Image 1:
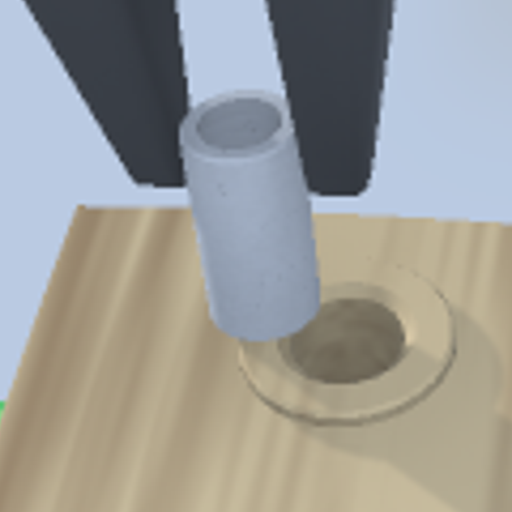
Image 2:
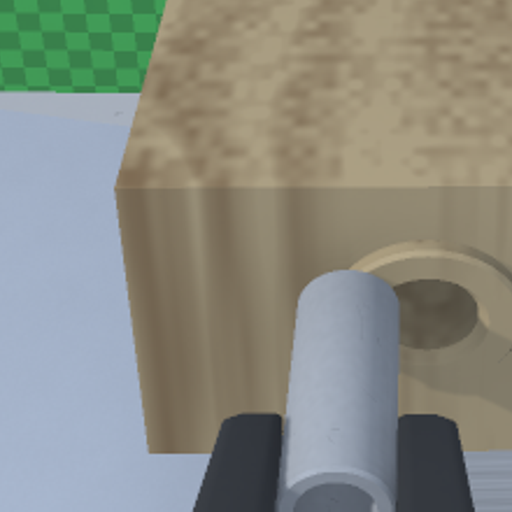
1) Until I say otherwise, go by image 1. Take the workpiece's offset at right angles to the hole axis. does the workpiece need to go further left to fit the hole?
no
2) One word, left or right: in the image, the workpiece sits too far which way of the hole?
left
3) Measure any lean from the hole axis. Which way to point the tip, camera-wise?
Away from the camera.
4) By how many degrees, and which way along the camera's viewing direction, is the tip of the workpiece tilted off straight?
3° toward the camera
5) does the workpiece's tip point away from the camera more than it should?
no
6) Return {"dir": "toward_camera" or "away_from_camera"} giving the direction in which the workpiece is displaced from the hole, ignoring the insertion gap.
{"dir": "away_from_camera"}
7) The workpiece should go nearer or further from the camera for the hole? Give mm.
Nearer, 4.5 mm.
